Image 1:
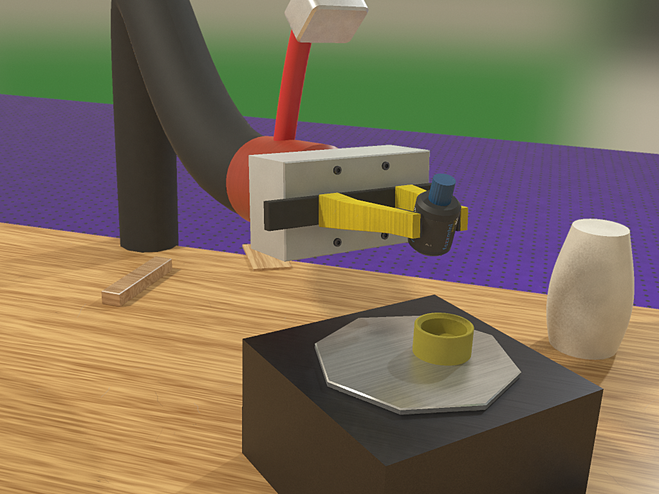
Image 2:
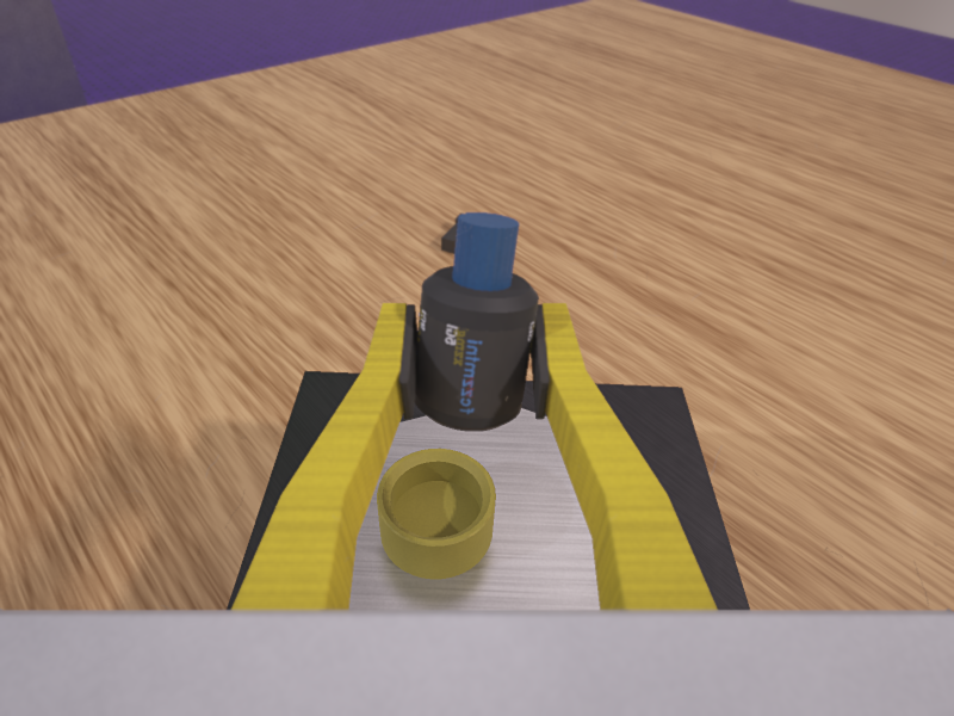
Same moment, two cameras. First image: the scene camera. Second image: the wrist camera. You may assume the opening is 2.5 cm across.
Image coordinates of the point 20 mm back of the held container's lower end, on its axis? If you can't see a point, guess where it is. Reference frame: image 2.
(476, 321)
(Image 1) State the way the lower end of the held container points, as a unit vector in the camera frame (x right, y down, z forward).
[-0.13, 0.81, 0.58]
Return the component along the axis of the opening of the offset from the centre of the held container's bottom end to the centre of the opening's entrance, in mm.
43.3
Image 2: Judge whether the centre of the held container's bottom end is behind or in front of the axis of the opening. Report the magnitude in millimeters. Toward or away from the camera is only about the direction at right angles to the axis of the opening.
10.0 mm in front
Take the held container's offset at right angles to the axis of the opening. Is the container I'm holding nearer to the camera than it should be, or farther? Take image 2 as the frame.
It's nearer than it should be.
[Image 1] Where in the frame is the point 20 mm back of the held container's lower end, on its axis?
(436, 213)
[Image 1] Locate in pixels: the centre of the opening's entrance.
(444, 324)
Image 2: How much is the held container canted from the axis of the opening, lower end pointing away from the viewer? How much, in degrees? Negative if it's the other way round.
-15.8
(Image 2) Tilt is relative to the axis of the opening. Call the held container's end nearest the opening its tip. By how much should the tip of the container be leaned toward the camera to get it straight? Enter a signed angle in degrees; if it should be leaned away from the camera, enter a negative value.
-15.8°
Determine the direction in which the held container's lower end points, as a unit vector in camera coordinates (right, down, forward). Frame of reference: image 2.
[-0.11, 0.90, 0.42]
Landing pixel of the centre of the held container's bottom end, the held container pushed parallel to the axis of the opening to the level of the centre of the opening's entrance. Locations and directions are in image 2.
(462, 525)
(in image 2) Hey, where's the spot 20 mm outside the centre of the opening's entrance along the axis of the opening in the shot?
(436, 443)
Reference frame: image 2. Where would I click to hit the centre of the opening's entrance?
(436, 493)
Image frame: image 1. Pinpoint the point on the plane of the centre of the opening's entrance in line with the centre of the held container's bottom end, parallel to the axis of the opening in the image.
(422, 320)
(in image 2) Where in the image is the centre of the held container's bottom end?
(466, 407)
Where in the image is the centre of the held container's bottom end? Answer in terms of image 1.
(428, 245)
